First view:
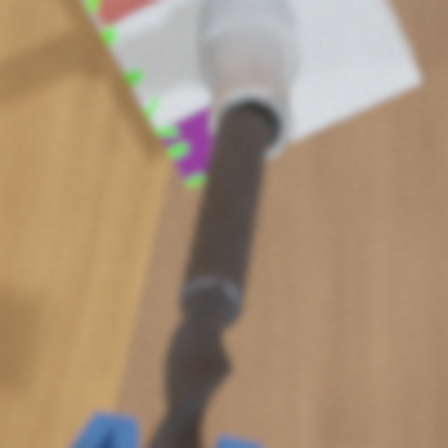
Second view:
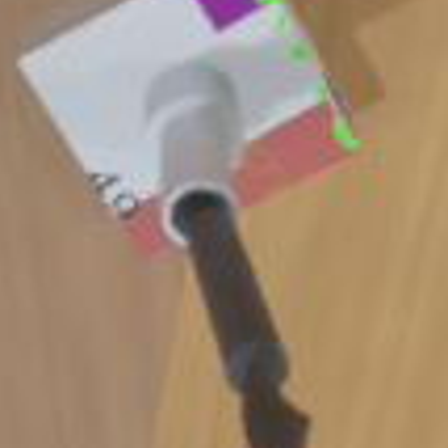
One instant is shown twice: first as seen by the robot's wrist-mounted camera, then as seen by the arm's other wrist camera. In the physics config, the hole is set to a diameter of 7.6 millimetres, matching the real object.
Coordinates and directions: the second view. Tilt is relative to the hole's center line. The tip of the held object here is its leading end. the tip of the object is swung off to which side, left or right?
left

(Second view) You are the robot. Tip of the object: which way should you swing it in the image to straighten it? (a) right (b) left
a

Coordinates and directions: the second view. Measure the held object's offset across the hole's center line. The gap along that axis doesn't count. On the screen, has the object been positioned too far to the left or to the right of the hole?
It has been positioned too far to the right.

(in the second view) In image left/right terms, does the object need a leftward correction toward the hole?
Yes

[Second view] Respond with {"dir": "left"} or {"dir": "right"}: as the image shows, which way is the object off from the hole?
{"dir": "right"}

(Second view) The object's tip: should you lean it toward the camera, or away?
toward
